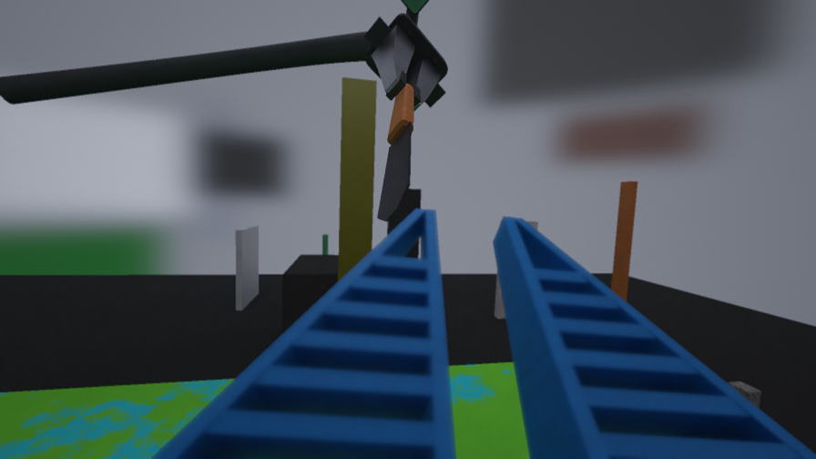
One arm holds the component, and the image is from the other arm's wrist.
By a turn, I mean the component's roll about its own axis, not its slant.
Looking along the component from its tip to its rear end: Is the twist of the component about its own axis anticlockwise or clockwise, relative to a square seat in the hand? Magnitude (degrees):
Anticlockwise, 7°
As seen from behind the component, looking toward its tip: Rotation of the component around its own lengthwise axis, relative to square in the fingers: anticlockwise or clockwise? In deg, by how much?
Clockwise, 7°
